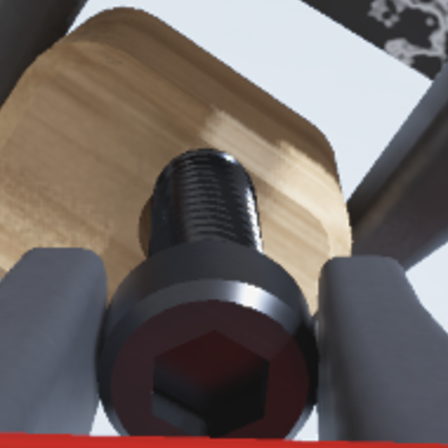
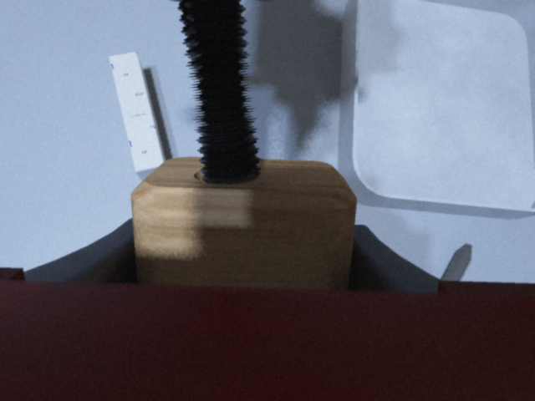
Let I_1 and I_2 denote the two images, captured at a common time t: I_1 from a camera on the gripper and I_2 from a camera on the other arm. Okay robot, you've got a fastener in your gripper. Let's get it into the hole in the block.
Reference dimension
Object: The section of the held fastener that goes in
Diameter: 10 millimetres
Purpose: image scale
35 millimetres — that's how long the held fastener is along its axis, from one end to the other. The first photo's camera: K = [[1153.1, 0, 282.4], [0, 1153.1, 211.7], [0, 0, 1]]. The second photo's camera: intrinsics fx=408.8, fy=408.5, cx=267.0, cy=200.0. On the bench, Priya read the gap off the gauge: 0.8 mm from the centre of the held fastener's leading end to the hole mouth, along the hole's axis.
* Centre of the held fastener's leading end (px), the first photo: (204, 194)
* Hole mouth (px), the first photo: (194, 231)
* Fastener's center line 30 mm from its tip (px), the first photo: (209, 351)
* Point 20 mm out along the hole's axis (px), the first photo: (177, 305)
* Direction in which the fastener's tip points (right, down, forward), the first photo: [-0.07, -0.39, 0.92]
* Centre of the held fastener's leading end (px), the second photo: (231, 177)
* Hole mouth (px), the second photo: (226, 175)
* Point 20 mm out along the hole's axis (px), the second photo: (225, 51)
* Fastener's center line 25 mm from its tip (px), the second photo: (212, 10)
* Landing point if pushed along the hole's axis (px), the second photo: (231, 181)
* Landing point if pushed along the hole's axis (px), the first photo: (205, 192)
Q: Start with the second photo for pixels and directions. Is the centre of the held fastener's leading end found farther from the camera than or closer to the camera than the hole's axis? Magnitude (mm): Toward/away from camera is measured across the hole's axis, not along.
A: Closer, 4 mm
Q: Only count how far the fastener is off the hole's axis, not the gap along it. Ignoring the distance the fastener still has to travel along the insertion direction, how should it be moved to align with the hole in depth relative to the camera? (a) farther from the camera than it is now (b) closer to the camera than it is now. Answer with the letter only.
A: a
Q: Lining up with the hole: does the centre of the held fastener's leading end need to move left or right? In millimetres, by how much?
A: Left, 1 mm
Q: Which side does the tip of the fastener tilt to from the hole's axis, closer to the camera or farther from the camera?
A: Closer
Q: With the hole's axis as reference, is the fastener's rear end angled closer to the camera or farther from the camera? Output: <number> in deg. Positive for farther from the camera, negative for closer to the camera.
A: 4
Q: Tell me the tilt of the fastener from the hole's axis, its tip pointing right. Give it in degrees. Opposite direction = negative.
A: 7
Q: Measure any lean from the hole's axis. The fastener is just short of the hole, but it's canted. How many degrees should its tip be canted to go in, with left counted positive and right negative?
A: +7°
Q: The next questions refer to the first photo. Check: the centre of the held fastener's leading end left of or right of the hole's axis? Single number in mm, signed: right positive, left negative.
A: 0
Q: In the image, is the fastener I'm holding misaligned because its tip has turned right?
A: No
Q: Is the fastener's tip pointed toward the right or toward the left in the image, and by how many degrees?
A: Toward the left, 5°
